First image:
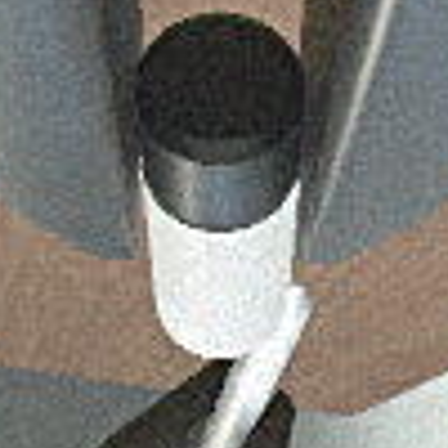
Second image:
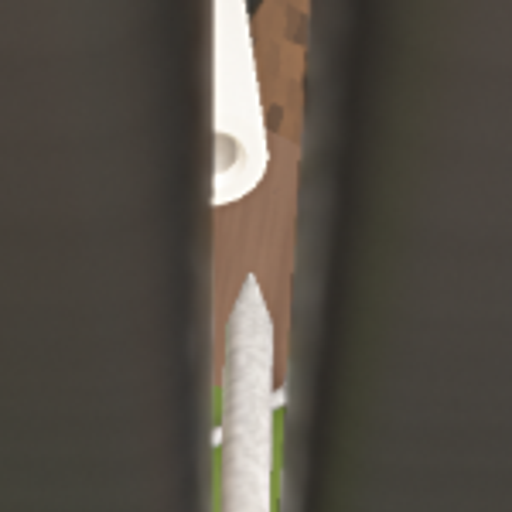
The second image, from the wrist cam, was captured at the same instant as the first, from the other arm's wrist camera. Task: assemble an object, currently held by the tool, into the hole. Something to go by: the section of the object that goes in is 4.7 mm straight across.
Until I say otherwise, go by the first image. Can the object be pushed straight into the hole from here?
Not yet. Swing the object's tail end 6° to the right and 3° nearer to the camera, pivoting on its tip. Move the object 6.1 mm to the left and 4.6 mm nearer to the camera. Then guide it straight in.
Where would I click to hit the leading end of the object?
[295, 282]
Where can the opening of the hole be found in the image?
[222, 294]
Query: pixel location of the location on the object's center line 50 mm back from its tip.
[234, 416]
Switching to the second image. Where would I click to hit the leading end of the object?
[250, 275]
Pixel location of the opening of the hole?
[213, 160]
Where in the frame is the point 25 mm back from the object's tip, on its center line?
[245, 472]
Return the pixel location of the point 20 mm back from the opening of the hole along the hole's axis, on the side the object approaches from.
[233, 311]
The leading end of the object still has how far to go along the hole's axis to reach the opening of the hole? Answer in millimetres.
8.5 mm
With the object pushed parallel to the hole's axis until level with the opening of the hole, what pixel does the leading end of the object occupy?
[242, 215]
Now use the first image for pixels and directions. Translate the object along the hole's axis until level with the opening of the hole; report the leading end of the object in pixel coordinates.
[299, 245]
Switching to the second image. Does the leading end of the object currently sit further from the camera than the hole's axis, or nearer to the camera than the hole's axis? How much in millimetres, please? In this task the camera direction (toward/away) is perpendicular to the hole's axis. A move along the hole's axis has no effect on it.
further, 7.3 mm
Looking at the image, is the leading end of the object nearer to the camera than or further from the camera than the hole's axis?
further
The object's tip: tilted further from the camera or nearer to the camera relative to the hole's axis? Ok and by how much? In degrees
further, 1°
